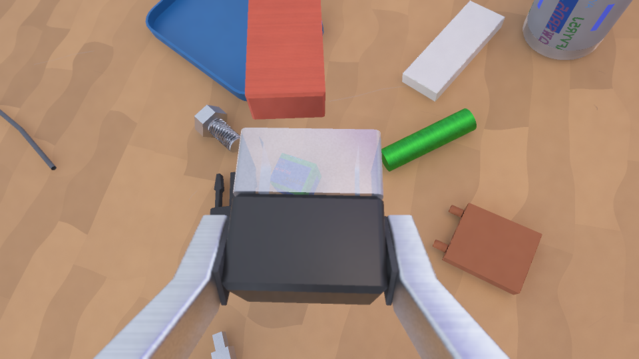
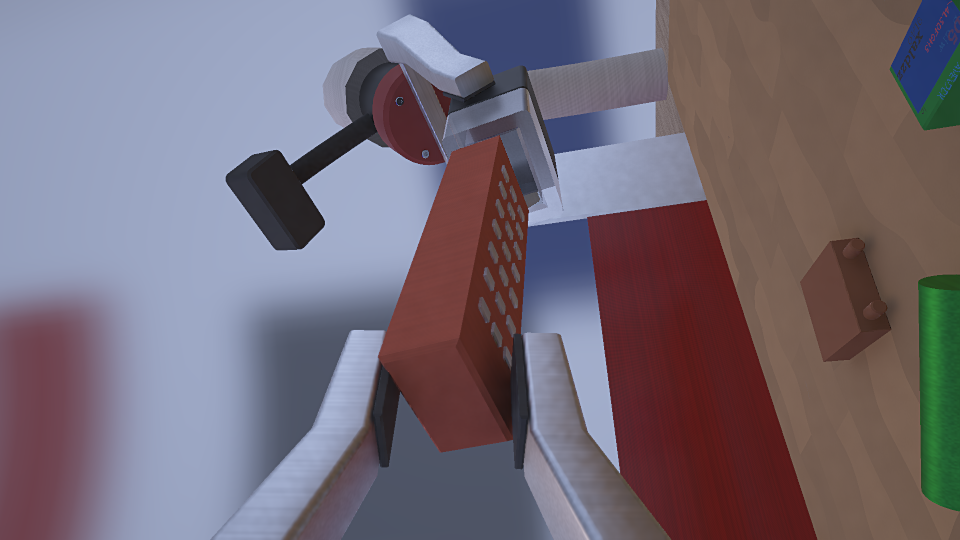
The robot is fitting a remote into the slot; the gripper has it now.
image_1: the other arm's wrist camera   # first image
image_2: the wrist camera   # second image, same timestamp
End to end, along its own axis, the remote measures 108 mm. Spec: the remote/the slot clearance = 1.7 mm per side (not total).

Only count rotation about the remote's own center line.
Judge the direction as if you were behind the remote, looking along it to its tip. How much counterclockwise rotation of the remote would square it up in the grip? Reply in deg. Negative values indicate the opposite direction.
-23
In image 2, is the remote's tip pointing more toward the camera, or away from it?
away
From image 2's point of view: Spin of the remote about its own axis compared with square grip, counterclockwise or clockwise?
counterclockwise
